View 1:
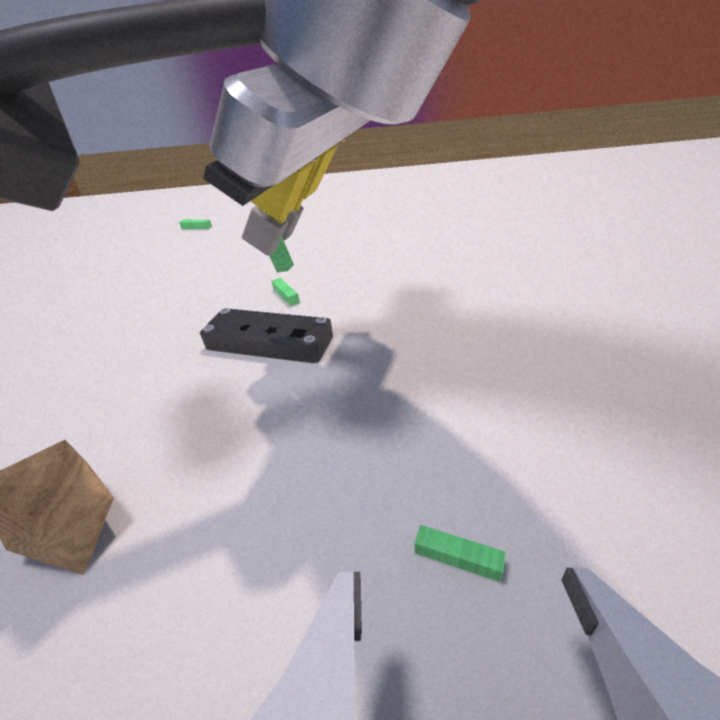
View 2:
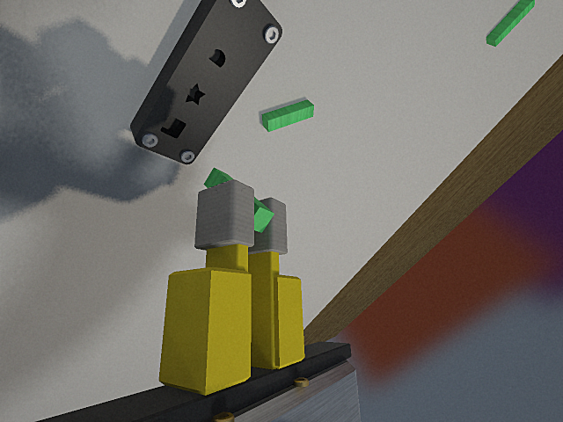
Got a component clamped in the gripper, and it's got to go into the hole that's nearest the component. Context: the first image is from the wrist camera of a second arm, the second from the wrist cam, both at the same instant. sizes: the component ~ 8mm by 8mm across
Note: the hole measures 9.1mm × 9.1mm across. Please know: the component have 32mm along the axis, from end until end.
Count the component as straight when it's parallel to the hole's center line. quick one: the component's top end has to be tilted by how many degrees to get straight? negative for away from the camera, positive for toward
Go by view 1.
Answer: +6°
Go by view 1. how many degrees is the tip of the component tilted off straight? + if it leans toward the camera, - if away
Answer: +6°
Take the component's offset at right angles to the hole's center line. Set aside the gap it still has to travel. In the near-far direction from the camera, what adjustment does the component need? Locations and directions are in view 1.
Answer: Move it nearer the camera.
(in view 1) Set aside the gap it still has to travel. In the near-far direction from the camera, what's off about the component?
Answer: It's too far from the camera.
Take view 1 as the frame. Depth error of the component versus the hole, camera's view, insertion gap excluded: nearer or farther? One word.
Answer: farther
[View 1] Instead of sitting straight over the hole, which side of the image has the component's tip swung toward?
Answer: Right
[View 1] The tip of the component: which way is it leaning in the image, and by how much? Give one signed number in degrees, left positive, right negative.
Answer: -12°
